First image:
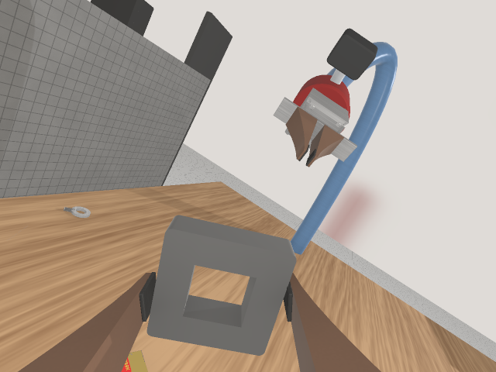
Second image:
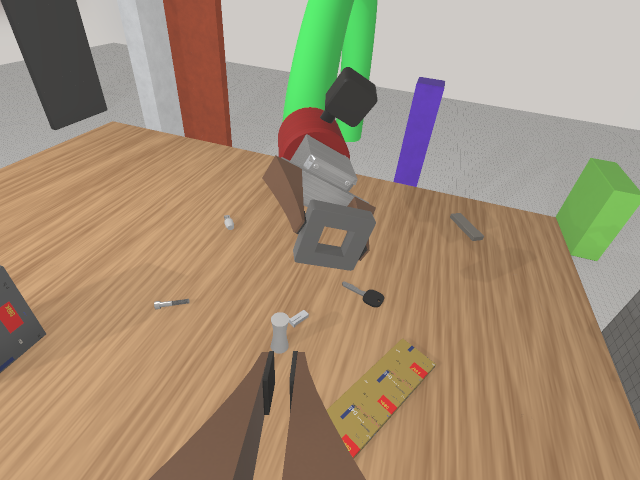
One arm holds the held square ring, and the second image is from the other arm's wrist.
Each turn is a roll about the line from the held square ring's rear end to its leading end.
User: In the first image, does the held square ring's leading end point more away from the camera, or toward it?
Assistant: Away

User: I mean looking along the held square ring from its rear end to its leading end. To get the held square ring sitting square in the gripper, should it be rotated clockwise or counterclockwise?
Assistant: Counterclockwise

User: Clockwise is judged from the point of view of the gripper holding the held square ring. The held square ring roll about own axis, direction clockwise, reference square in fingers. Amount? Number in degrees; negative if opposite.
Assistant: +14
